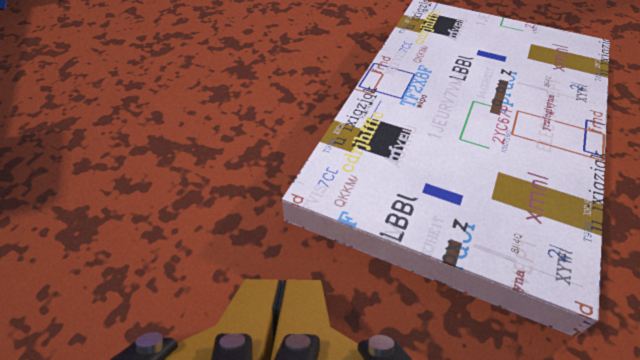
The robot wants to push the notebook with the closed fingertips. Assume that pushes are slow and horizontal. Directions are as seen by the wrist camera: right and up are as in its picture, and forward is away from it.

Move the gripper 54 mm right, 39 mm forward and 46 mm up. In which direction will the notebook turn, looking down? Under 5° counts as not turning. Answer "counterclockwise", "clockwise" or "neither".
neither

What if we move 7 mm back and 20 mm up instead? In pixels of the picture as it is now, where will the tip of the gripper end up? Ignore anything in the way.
[280, 227]

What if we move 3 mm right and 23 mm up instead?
[295, 215]
